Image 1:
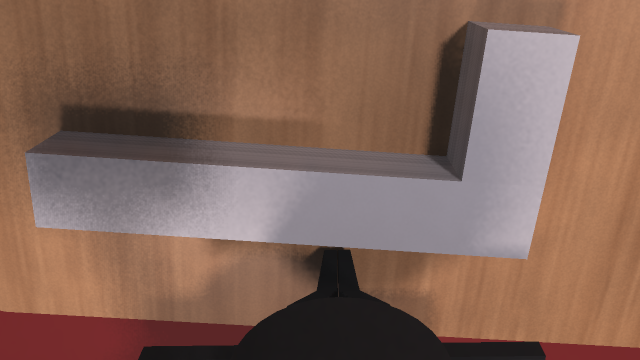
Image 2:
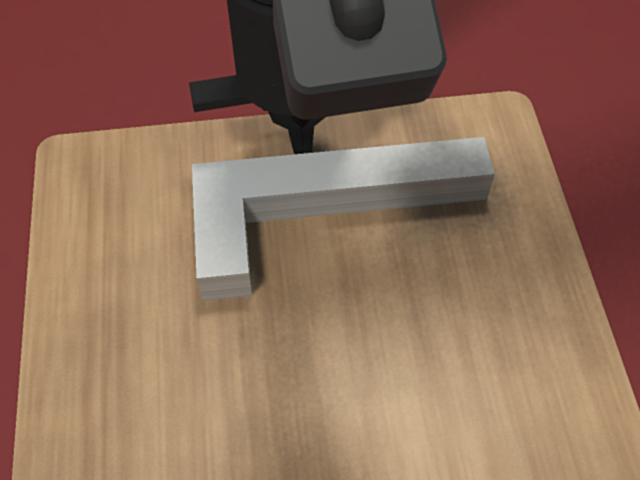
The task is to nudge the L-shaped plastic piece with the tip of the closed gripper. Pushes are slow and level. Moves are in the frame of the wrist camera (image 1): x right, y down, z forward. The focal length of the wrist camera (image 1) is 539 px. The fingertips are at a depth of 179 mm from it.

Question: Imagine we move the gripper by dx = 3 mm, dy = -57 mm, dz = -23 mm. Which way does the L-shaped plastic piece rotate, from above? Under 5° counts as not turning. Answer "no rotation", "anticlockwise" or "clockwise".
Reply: anticlockwise

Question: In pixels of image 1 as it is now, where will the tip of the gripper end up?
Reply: (349, 86)

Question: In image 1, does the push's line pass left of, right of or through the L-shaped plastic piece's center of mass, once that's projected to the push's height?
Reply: Right of it
